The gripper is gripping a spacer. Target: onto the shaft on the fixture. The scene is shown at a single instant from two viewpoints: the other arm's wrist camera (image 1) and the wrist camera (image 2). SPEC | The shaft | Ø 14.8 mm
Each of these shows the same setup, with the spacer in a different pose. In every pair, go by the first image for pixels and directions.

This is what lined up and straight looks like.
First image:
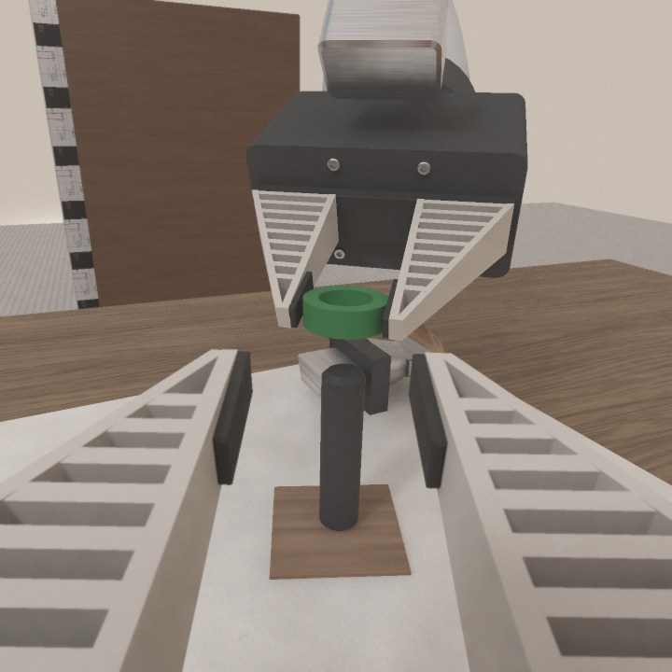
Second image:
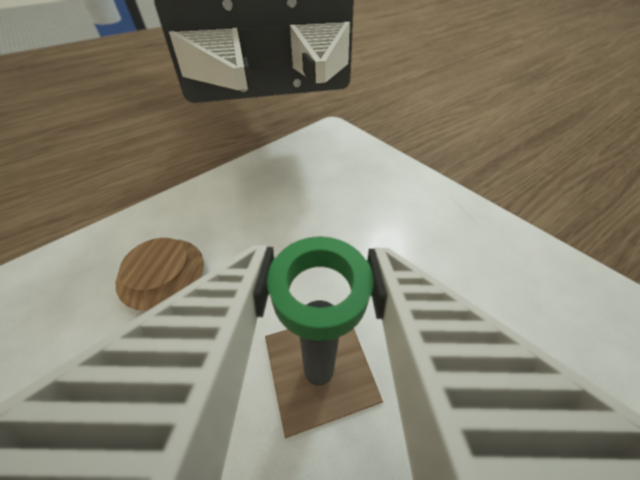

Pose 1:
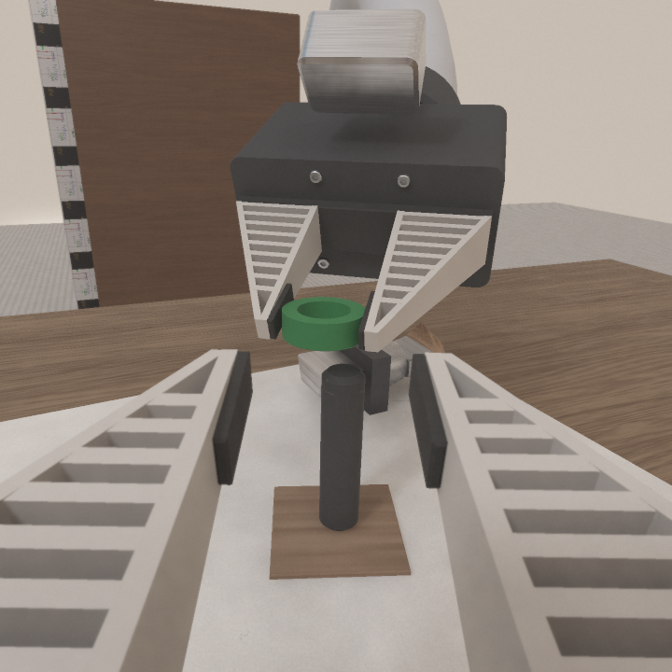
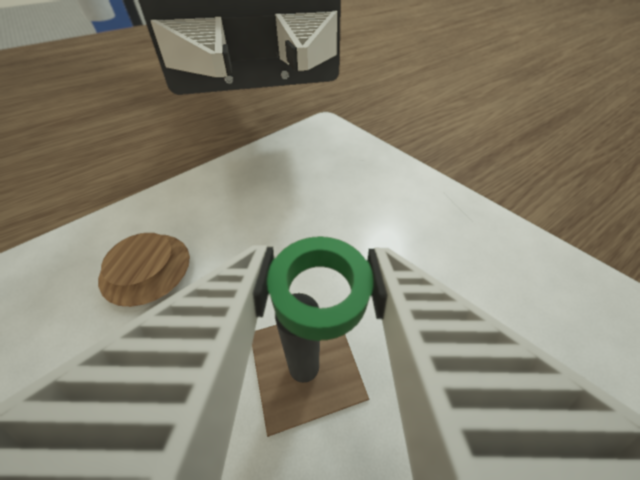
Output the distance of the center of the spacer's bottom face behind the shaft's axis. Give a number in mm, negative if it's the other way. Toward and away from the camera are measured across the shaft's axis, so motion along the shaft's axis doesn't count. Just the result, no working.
1.8
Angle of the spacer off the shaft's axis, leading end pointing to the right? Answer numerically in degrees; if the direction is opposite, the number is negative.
0.0
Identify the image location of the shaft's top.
[343, 370]
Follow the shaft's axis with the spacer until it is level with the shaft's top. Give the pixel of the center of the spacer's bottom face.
[323, 367]

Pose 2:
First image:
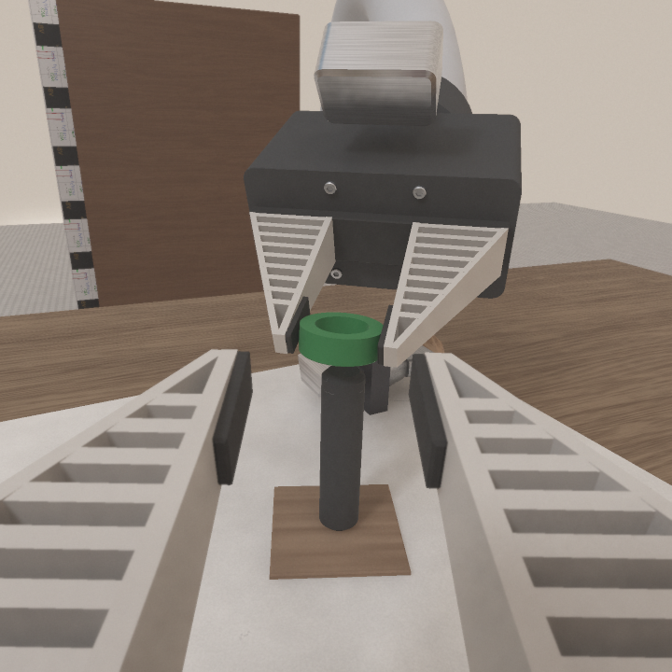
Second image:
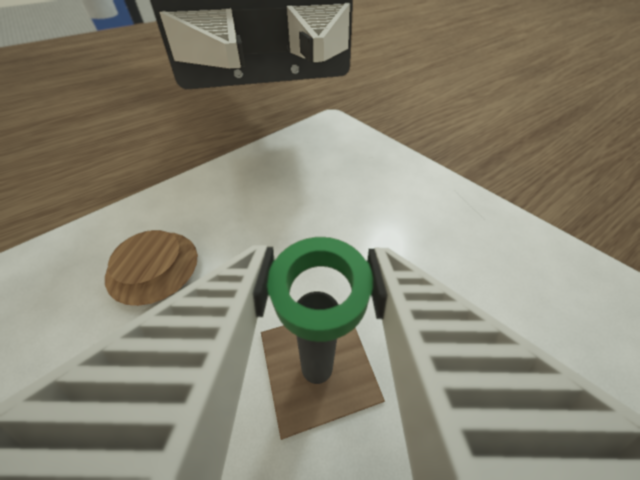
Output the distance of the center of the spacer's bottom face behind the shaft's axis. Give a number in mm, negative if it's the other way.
-1.1
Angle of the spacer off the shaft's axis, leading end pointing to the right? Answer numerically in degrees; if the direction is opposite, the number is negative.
-2.4
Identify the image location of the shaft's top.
[343, 370]
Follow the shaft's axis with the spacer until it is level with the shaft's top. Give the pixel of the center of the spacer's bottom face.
[339, 371]
